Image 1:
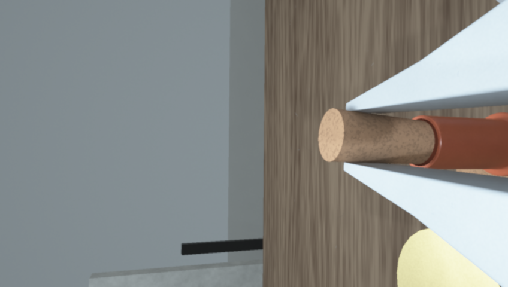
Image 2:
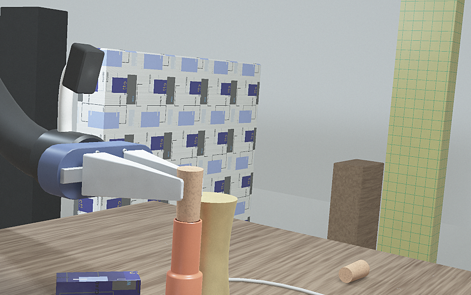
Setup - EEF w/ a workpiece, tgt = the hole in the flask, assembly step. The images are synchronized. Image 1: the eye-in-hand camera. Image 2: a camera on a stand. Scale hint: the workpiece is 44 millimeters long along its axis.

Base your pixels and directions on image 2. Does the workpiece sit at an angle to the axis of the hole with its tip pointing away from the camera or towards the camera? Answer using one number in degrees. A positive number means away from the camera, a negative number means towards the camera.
3
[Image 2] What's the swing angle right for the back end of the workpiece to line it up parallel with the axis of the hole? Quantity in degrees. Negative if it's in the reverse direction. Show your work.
Tip at (187, 218)
30 mm back along its center line: (189, 184)
If it were straight, that would be at (190, 184)
The difference has a component of 0.5 px left
At about 1.17 px/mm, that's 0.5 / 1.17 = 0.4 mm
Its back end leans asin(0.4 / 30) = 1° that way, so its tip points right
Answer: 1
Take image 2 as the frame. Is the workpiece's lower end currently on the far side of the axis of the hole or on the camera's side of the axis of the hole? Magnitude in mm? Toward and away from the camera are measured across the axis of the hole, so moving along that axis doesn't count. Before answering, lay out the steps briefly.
Image 2: tip at (187, 218), hole at (187, 219)
Image 1: tip at (418, 142), hole at (419, 142)
Let g be the gap along the axis, d the offset away from image 2's camera, and s the offset to the right in image 2
s ≈ 0.0 mm
In image 2 it looks 0.7 mm out along the axis: 0.97 g + 0.23 d = 0.7
In image 1 it looks 0.0 mm across the axis (down is positive): 0.76 d + 0.65 s = 0.0
Solving: g = 0.7 mm, d = 0.0 mm
Answer: 0.0 mm
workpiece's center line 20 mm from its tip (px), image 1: (379, 139)
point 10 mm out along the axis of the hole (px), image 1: (400, 141)
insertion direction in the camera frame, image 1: [0.96, 0.01, 0.29]
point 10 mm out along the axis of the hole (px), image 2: (188, 208)
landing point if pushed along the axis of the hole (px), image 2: (187, 219)
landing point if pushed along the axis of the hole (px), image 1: (419, 142)
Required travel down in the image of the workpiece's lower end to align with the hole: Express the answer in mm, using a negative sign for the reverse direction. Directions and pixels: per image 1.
0.0
